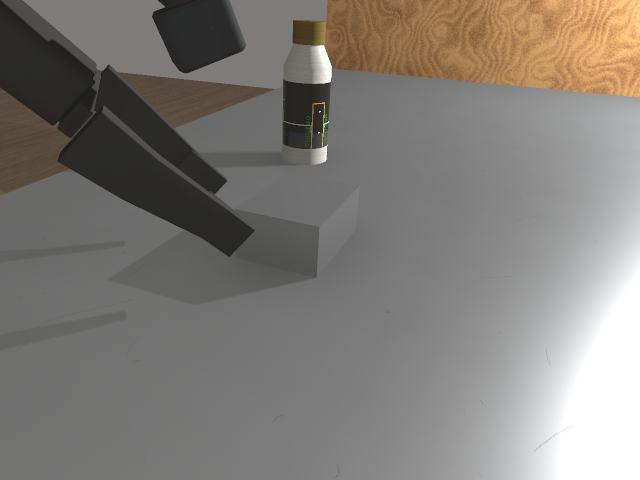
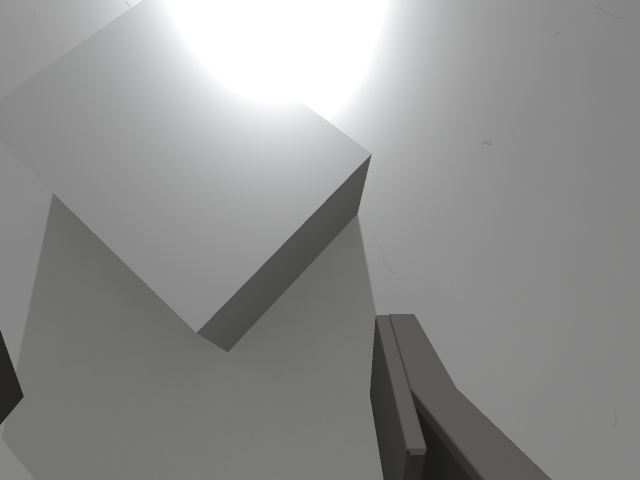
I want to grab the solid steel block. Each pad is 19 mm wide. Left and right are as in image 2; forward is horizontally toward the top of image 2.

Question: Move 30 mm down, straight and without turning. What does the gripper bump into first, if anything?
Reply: The table

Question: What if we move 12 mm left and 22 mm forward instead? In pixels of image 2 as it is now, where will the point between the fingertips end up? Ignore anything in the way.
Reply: [145, 243]
